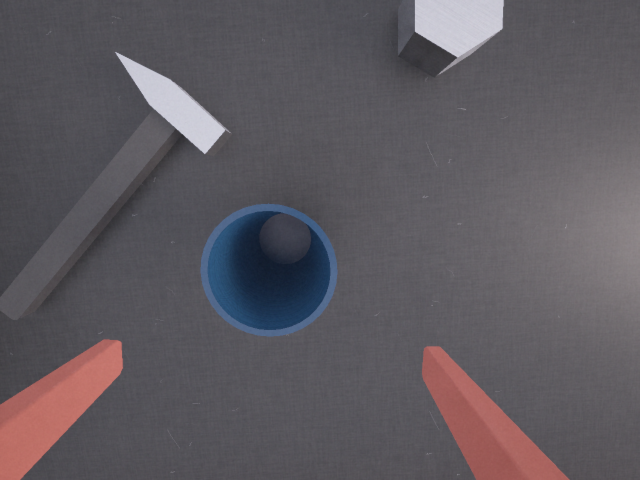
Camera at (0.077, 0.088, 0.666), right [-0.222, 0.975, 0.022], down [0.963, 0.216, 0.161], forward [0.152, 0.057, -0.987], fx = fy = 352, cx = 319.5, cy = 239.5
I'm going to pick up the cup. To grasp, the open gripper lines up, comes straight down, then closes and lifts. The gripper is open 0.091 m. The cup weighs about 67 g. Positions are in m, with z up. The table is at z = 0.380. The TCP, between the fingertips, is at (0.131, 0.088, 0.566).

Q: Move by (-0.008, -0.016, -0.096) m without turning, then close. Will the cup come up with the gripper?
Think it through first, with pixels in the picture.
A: Open fingertips: (186, 254) and (347, 259)
Their height above the table: 0.090 m
Way in: clear.
The fingers overlap it by 0.021 m from their tips.
Width at the pads: 0.069 m
Once gripped, the pads press on it head-on.
Weight: about 67 g
Center of mass: (279, 250), 0.004 m horizontally from the middle of where it's gripped
The pads can hold that.
Answer: Yes

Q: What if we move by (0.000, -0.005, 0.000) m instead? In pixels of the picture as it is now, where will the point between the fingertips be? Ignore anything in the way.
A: (256, 354)

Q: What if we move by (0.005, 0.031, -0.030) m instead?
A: (356, 346)

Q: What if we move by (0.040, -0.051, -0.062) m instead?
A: (169, 349)

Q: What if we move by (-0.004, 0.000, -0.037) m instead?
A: (285, 303)

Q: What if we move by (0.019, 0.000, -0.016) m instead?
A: (268, 385)

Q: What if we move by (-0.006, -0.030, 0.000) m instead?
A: (180, 320)
